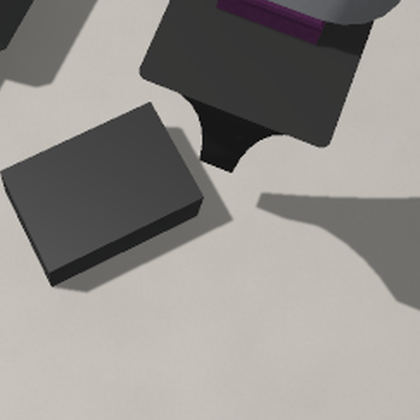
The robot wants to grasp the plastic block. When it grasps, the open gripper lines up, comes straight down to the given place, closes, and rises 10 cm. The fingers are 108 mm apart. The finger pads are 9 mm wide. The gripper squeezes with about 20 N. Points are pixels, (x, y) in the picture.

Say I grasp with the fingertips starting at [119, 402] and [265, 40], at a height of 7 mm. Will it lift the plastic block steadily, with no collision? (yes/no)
no
